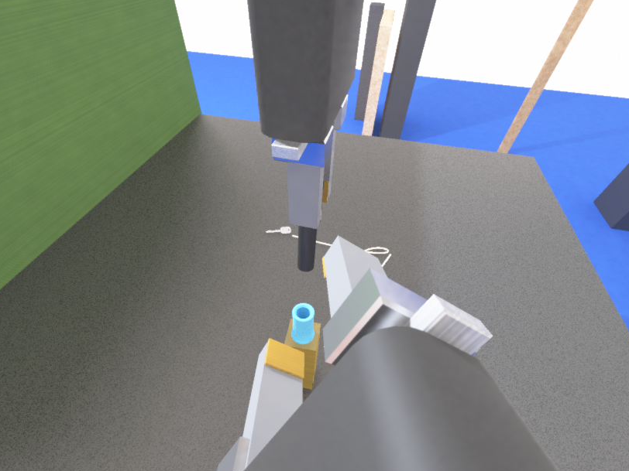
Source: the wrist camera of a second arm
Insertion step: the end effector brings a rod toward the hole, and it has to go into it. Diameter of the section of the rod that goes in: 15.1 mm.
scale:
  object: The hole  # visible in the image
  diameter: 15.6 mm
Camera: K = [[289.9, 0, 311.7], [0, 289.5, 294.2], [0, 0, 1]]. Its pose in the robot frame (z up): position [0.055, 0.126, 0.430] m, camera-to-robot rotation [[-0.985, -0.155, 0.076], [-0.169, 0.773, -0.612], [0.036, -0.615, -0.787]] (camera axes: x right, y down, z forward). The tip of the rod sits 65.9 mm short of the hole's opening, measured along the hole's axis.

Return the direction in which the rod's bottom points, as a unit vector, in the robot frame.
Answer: [0.01, 0.08, -1.00]

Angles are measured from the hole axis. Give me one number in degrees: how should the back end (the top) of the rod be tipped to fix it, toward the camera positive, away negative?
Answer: +4°

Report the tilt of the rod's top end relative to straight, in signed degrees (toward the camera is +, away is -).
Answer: -4°

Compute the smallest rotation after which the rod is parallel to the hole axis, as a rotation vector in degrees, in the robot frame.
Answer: [-4, 0, 0]

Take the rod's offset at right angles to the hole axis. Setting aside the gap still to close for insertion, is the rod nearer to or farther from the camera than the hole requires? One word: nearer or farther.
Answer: farther

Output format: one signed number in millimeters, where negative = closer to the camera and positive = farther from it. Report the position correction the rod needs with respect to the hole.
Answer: -3.9

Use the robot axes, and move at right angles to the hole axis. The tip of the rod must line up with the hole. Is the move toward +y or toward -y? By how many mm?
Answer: 4.0 mm +y
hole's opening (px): (303, 312)
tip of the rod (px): (305, 267)
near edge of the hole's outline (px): (303, 318)
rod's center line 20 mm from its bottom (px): (306, 250)
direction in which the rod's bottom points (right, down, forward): [-0.06, 0.67, 0.74]
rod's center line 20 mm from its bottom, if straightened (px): (306, 251)
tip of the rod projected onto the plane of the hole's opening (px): (304, 309)
